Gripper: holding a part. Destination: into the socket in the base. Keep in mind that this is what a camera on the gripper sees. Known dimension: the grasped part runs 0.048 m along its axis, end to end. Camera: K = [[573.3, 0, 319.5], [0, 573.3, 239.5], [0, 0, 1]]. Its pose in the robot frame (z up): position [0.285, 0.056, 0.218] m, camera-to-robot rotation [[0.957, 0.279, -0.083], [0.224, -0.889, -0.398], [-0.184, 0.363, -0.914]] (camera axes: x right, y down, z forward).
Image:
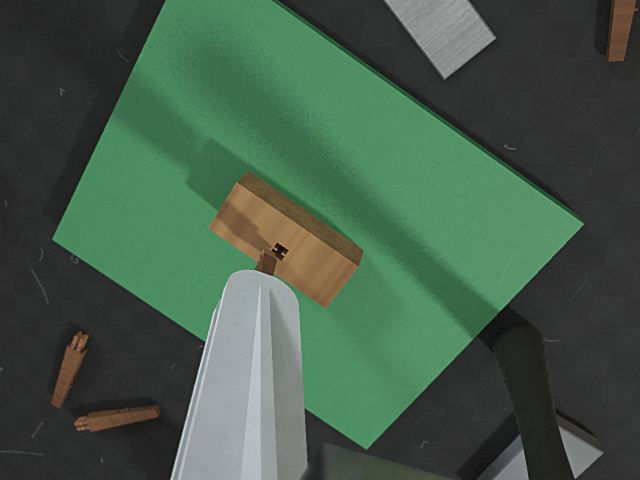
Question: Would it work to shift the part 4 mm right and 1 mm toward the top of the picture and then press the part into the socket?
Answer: No. Tilt the part's rear end 10.6° left and 4.1° toward the top of the picture, pivoting on its tip. Roll it 2.7° clockwise, as seen from its rear end. Then make that move, and slide it straight in.
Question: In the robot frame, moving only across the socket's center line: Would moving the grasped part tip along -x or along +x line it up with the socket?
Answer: +x
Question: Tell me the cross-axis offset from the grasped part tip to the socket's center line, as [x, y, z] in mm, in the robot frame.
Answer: [3.7, 1.4, 0.0]
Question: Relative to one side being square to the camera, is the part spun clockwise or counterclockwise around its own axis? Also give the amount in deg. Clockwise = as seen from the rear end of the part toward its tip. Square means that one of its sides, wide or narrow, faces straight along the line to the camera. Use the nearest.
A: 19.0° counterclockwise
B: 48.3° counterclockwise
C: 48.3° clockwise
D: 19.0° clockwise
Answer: D
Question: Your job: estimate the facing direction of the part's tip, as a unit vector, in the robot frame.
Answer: [-0.20, 0.03, -0.98]
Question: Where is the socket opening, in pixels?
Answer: [279, 251]
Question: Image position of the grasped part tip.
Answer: [267, 254]
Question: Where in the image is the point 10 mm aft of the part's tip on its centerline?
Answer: [264, 267]
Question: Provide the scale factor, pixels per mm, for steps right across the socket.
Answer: 2.6
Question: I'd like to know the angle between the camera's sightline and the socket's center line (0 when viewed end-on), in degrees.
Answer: 27.1°
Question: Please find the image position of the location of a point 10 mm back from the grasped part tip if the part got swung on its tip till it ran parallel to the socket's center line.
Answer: [259, 265]
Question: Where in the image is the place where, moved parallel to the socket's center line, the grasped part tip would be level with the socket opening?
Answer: [268, 252]
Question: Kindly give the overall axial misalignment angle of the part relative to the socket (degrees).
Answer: 11.4°
